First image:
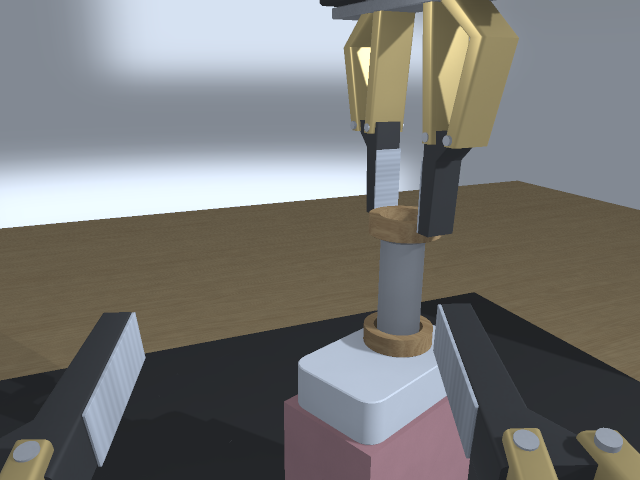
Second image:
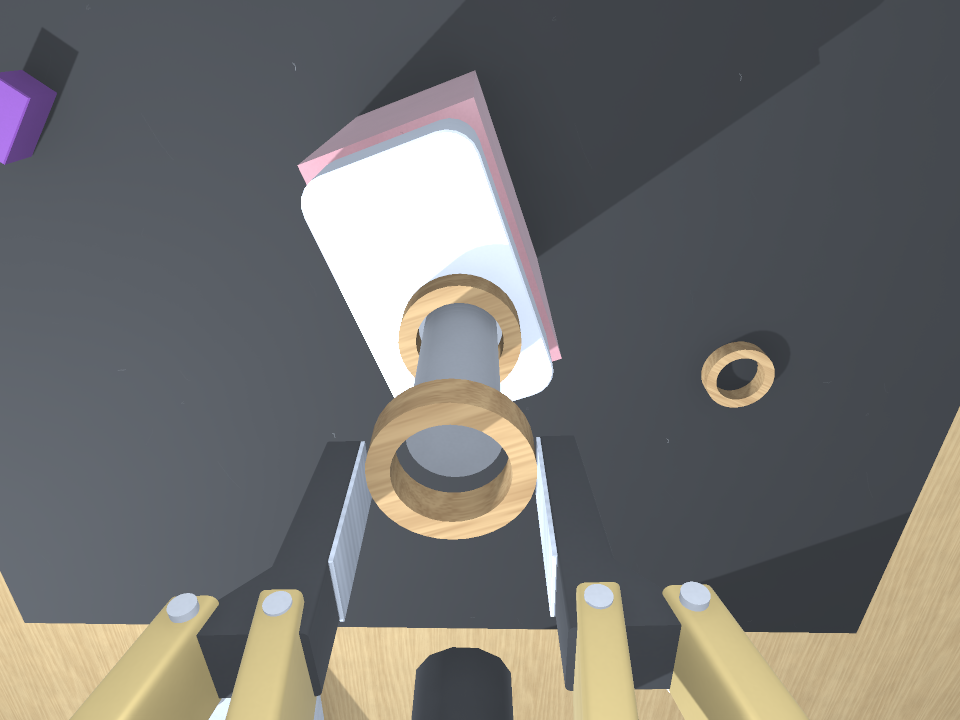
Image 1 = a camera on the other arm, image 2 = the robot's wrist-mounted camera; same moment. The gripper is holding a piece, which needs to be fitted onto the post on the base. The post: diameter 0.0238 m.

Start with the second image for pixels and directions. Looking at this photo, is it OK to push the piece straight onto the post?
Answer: Yes. It's lined up and straight, so push it straight on.
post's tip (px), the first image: (403, 238)
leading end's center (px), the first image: (404, 233)
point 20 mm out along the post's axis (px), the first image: (405, 202)
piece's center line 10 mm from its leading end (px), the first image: (405, 214)
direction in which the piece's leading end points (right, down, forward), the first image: [0.00, 0.95, 0.30]
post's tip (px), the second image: (454, 438)
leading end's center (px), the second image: (452, 447)
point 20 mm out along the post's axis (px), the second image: (451, 492)
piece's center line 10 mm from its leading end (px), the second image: (451, 474)
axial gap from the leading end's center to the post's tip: 3 mm
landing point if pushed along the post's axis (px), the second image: (453, 440)
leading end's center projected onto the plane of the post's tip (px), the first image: (404, 238)
